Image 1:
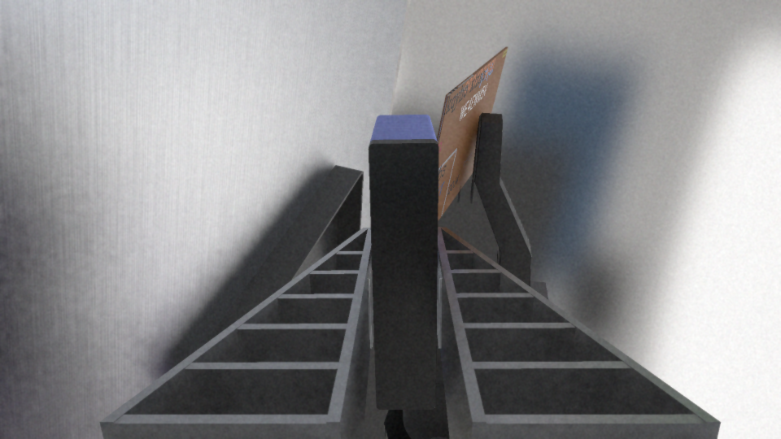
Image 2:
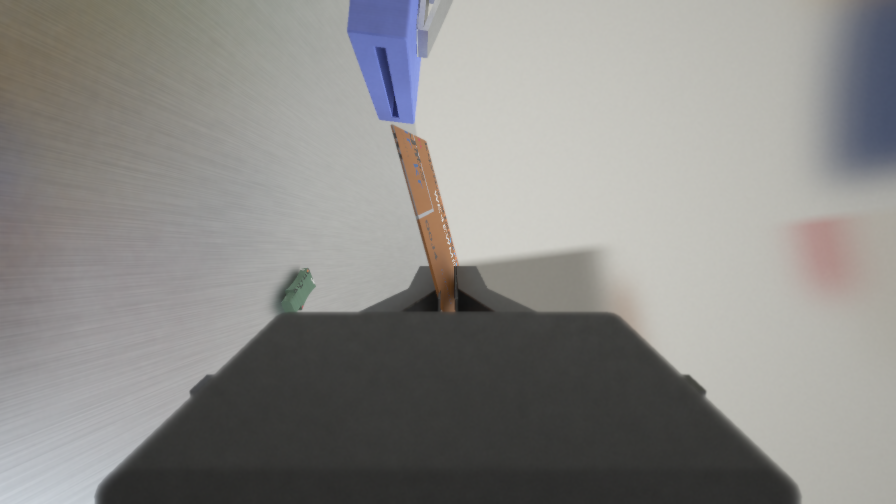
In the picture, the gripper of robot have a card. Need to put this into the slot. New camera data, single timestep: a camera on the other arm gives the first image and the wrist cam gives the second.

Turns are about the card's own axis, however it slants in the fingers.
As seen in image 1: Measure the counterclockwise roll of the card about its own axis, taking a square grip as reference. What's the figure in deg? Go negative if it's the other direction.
-8
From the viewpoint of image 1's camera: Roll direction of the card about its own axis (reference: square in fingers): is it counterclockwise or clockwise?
clockwise
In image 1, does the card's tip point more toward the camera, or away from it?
toward
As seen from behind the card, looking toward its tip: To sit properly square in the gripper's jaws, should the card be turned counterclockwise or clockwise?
clockwise
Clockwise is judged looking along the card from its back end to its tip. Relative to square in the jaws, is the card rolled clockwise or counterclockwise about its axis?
counterclockwise
